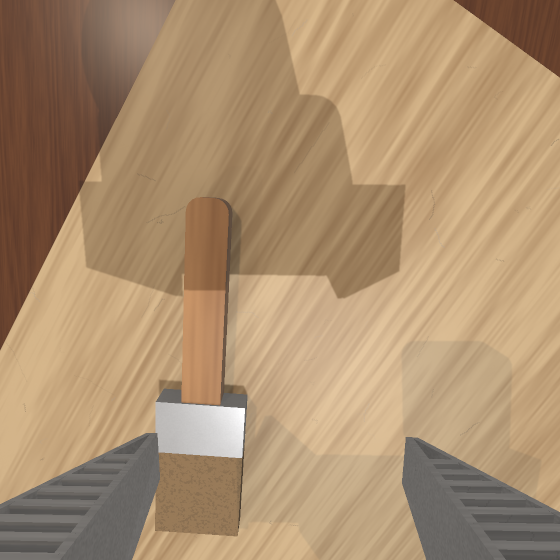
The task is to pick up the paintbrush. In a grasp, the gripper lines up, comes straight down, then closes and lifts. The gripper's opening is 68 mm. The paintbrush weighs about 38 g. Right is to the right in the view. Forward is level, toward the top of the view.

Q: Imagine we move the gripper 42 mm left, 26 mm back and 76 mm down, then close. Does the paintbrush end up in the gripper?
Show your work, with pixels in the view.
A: Open fingertips: (123, 403) and (265, 405)
Their height above the table: 7 mm
Way in: clear.
The fingers overlap it by 6 mm from their tips.
Width at the pads: 41 mm
Once gripped, the pads press on it head-on.
Weight: about 38 g
Center of mass: (203, 402), 1 mm horizontally from the middle of where it's gripped
The pads can hold that.
Answer: Yes.
